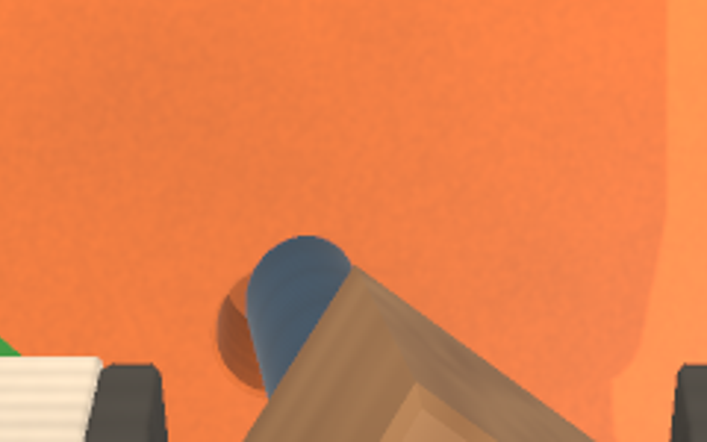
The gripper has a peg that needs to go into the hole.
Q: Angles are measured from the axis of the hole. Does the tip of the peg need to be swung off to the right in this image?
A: Yes.
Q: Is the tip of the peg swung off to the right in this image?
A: No.
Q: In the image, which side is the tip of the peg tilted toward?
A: Left
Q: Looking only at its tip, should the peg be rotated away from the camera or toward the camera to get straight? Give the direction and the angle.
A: Toward the camera, 10.5°
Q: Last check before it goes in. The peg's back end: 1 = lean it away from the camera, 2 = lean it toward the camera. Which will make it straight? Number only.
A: 1
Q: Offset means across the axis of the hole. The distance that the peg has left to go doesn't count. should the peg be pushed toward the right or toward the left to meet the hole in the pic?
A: toward the left
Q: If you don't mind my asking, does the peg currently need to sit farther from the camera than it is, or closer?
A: farther
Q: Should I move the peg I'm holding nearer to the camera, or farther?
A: I should move it farther.
